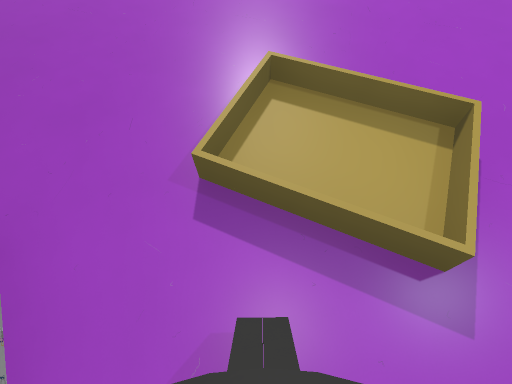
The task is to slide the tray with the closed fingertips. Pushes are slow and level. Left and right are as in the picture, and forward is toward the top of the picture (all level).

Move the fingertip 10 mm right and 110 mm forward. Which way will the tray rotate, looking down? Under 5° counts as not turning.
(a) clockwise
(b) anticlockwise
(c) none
a

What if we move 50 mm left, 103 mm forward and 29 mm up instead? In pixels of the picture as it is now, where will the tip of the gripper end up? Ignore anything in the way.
[166, 112]
